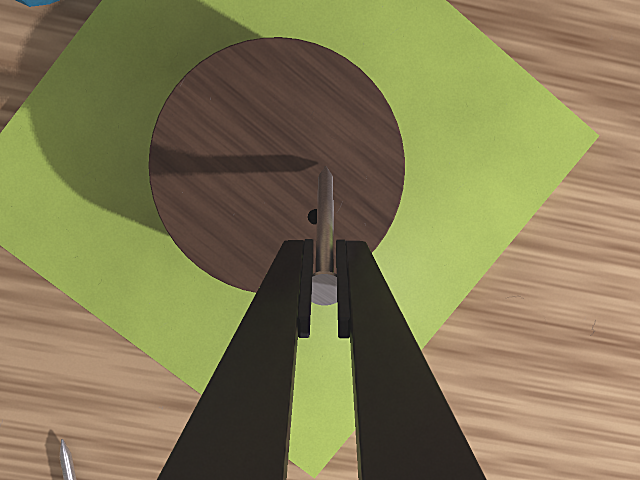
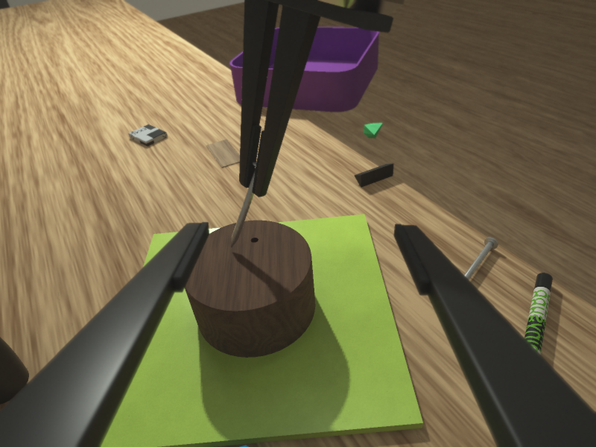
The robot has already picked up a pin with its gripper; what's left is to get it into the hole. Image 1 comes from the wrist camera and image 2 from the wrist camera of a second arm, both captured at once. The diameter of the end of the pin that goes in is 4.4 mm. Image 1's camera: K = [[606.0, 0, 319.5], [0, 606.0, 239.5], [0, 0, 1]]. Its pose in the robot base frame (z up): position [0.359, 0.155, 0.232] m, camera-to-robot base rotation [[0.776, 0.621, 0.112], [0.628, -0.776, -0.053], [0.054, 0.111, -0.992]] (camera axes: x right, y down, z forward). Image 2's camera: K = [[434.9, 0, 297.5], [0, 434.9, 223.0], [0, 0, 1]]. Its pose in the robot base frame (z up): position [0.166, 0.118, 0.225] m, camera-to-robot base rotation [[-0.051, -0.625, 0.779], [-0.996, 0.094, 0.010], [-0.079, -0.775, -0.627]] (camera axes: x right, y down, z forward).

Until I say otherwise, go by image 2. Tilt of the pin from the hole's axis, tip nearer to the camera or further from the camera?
nearer
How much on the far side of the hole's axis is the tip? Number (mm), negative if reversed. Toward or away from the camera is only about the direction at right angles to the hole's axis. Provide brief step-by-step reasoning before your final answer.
Tip at [231, 247], hole at [254, 240]
Gap along the axis ≈ 2.1 mm
Pushed straight in, it lands at [232, 249]
Its miss has a component of 4.9 px nearer to the camera
Scale that way ≈ 1.04 px/mm
Offset = 4.9 / 1.04 = 4.7 mm
Final answer: -4.7
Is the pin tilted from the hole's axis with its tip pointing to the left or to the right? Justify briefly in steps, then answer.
Tip at [231, 247]
30 mm back along its center line: [246, 203]
If it were straight, that would be at [222, 208]
The difference has a component of 25.0 px to the right
At about 1.74 px/mm, that's 25.0 / 1.74 = 14.4 mm
Its back end leans asin(14.4 / 30) = 29° that way, so its tip points to the left
Final answer: left
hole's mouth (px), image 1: [315, 216]
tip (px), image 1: [325, 166]
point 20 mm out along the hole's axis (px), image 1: [318, 222]
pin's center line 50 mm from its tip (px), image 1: [324, 275]
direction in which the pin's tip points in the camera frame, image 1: [0.01, -0.61, 0.80]
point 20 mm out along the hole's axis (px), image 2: [249, 215]
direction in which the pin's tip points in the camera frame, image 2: [-0.35, 0.88, 0.33]
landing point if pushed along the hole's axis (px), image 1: [325, 166]
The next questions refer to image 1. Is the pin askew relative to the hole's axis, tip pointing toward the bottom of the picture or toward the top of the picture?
up
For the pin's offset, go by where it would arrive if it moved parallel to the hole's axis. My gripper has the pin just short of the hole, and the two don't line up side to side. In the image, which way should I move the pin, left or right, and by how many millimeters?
Left, 3.0 mm
